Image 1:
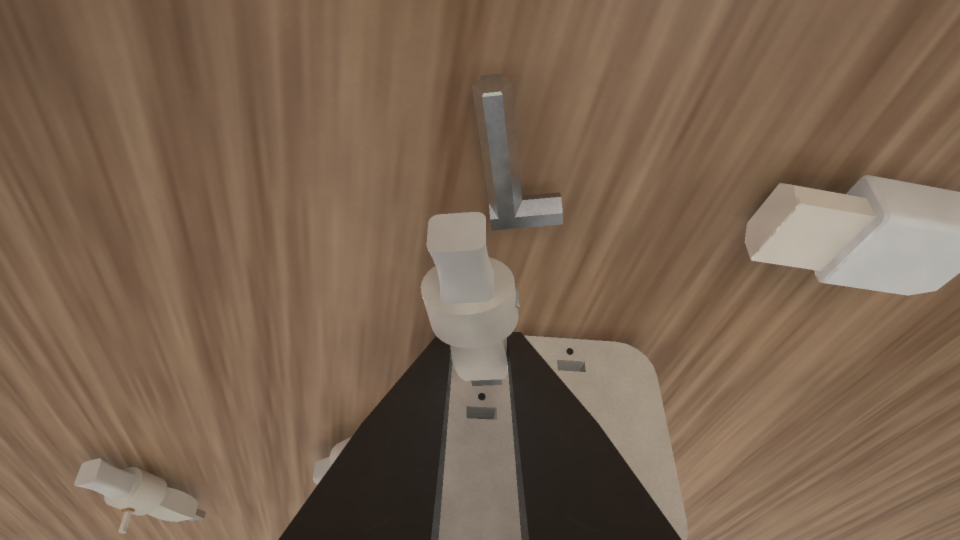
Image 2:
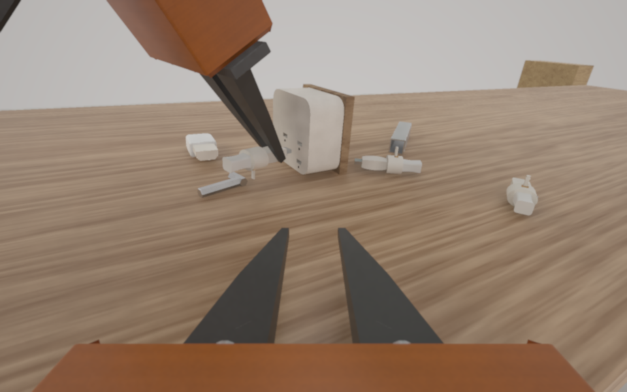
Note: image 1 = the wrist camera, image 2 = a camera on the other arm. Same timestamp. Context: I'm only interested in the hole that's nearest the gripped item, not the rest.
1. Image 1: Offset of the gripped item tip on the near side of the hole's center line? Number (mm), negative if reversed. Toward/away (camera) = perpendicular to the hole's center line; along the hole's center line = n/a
-3.7
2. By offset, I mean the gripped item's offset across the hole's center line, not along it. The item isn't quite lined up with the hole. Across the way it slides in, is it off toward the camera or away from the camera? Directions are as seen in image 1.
away
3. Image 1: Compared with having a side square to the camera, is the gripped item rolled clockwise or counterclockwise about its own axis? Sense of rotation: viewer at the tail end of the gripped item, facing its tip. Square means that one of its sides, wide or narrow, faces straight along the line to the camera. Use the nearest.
clockwise
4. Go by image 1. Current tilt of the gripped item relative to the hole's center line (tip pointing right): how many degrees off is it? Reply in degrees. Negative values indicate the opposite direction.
+14
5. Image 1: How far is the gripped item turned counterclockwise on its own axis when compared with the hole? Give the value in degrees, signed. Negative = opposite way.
-1
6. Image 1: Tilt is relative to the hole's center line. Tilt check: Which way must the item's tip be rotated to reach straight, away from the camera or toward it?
The tip must be rotated 5° toward the camera.
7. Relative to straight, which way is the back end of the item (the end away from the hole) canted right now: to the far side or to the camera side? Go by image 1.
Camera side
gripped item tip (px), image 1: (487, 380)
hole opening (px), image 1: (481, 412)
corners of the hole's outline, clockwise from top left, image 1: (466, 406), (497, 407), (497, 419), (466, 418)
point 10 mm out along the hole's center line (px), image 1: (488, 394)
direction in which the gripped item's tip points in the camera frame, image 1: [0.11, 0.61, 0.78]
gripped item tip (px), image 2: (288, 149)
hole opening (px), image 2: (299, 143)
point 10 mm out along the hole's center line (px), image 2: (288, 144)
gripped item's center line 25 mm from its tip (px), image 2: (263, 156)
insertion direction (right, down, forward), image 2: [0.85, -0.19, 0.49]
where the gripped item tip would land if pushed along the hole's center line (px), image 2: (299, 148)
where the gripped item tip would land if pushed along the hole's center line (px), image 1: (481, 398)
